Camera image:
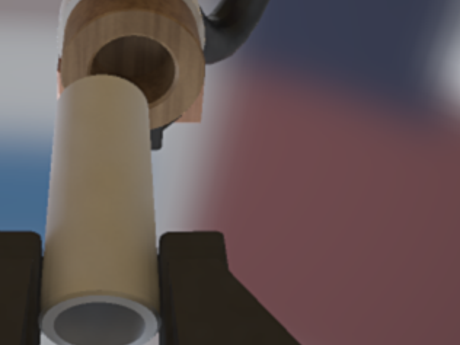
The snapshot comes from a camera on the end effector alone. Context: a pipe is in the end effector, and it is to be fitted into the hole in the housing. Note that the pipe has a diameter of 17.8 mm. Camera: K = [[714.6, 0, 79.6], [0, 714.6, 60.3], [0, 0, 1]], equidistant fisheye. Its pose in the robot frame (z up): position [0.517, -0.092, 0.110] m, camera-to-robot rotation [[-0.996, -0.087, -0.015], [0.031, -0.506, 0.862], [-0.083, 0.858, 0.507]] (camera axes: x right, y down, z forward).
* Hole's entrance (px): x=133, y=74
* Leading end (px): x=102, y=111
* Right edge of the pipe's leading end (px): x=148, y=110
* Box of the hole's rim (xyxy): [90, 37, 175, 108]
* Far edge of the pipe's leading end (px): x=103, y=144
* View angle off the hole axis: 32.5 degrees
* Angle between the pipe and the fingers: 0.3 degrees
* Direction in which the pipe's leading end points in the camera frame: [0.03, -0.60, 0.80]
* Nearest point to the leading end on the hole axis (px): x=135, y=116
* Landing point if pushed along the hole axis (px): x=102, y=69

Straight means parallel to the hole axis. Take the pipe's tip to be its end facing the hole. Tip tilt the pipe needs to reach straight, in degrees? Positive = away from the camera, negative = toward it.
+5.4°

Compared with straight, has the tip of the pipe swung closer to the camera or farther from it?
closer

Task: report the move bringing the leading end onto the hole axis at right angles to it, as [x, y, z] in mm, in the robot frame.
[-6.5, 0.0, 0.5]

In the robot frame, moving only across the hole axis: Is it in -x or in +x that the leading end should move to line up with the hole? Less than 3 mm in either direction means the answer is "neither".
-x

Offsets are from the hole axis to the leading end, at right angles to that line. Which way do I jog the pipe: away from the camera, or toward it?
away

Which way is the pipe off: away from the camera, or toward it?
toward

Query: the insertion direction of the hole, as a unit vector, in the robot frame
[0.00, 1.00, -0.02]
